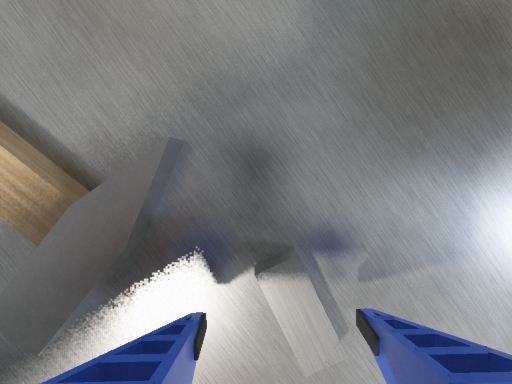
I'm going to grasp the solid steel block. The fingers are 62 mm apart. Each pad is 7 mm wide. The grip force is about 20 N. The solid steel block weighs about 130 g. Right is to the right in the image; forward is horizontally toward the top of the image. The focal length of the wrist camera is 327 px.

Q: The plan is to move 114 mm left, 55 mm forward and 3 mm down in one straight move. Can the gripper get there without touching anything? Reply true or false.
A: false
